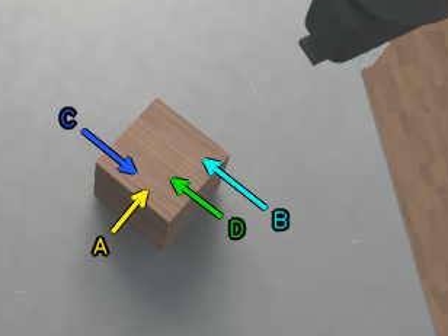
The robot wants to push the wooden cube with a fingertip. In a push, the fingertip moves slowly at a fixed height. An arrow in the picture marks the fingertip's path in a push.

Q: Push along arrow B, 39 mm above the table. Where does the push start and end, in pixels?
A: From [264, 207] to [206, 161]

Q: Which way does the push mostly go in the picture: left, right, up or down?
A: left

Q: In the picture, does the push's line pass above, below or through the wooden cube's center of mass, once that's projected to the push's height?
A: Above it

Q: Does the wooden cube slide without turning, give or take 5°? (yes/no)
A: no
